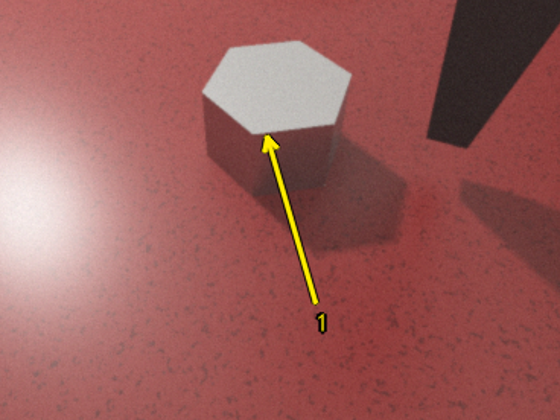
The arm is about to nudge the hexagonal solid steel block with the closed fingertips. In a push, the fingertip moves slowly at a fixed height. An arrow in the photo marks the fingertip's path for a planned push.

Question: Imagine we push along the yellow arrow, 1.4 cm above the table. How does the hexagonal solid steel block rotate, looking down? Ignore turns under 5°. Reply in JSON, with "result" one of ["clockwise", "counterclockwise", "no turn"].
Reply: {"result": "clockwise"}

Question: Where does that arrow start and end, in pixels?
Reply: From (315, 302) to (267, 137)
